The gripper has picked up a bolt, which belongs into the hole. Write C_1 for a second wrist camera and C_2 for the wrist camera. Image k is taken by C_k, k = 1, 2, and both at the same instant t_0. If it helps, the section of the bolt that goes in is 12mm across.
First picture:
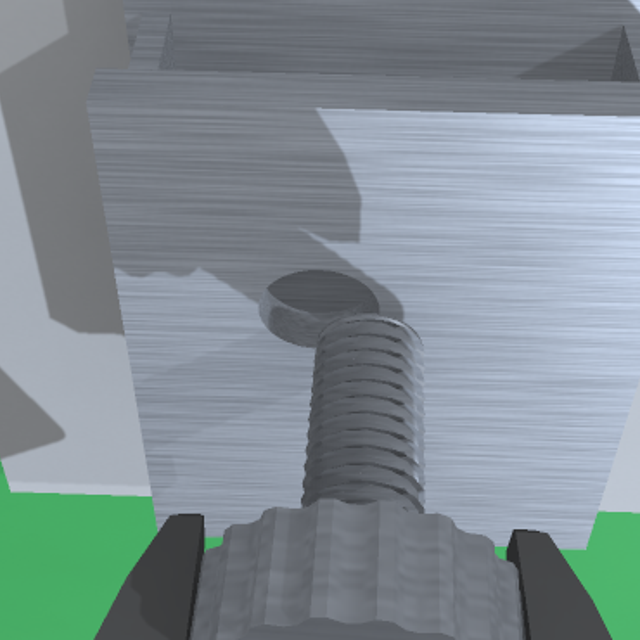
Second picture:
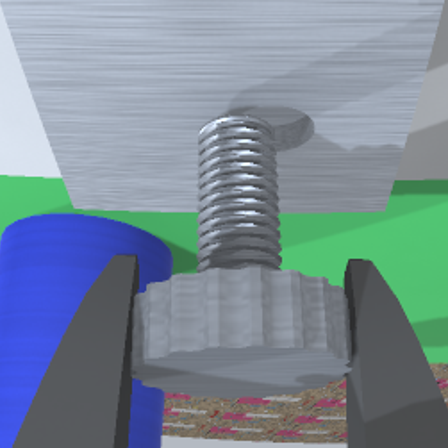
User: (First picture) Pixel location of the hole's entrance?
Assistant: [318, 310]
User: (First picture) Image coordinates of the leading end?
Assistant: [369, 345]
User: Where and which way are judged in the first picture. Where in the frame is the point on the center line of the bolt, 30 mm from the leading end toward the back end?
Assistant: [358, 615]
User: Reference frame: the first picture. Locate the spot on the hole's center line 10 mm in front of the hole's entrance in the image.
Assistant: [315, 387]
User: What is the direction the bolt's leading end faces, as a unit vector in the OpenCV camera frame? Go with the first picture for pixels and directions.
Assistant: [0.07, -0.63, 0.77]
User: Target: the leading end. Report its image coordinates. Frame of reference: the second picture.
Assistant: [236, 133]
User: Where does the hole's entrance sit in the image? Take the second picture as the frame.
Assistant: [272, 129]
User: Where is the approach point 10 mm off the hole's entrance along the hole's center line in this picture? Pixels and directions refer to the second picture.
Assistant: [273, 185]
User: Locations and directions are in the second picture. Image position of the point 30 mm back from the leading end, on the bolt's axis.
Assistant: [240, 322]
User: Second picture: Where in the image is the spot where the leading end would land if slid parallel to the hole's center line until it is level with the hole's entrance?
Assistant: [236, 120]
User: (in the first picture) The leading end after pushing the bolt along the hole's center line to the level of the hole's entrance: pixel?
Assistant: [369, 328]
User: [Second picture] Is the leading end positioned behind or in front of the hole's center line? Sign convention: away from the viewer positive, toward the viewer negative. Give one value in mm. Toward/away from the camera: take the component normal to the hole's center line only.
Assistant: -2.7
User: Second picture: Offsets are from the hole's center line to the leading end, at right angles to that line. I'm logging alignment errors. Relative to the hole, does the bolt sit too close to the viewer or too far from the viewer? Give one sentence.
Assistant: It sits too close to the viewer.
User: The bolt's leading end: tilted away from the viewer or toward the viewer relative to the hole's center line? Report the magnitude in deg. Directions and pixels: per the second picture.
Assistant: toward, 1°
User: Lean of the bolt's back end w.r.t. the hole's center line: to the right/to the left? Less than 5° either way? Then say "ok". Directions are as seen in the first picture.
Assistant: ok
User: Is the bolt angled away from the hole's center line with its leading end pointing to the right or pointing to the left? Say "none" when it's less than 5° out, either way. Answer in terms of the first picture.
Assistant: none
